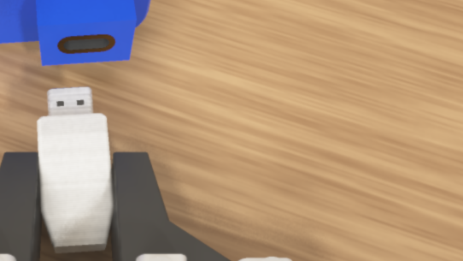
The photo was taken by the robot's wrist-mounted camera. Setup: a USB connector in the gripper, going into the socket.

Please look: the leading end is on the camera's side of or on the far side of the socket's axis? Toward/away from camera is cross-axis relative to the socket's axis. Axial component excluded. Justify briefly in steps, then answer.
Leading end at (69, 90), socket at (86, 44)
Gap along the axis ≈ 8.4 mm
Pushed straight in, it lands at (66, 52)
Its miss has a component of 5.9 px away from the camera
Scale that way ≈ 3.31 px/mm
Offset = 5.9 / 3.31 = 1.8 mm
Answer: Far side

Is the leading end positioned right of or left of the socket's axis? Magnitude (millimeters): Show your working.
Leading end at (69, 90), socket at (86, 44)
Gap along the axis ≈ 8.4 mm
Pushed straight in, it lands at (66, 52)
Its miss has a component of 21.0 px left
Scale that way ≈ 5.27 px/mm
Offset = 21.0 / 5.27 = 4.0 mm
Answer: 4.0 mm left

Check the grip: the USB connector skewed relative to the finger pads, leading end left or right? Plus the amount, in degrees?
4° left

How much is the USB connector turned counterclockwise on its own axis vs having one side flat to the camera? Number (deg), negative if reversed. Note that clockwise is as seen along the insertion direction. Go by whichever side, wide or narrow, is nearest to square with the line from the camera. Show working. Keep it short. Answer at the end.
Across its leading end, its midline runs from (47, 91) to (91, 89)
Square to the camera, that would run from (47, 91) to (91, 88)
So it's rolled about 1° clockwise
Answer: -1

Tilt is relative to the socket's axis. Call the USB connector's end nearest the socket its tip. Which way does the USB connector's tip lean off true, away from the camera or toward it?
Toward

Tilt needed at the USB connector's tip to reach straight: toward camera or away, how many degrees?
Away, 2°

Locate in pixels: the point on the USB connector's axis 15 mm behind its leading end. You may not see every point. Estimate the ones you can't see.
(74, 165)

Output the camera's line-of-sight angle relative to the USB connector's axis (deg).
60

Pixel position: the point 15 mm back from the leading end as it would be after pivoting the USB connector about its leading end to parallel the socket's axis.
(75, 164)

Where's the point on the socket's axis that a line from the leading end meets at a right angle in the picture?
(90, 82)
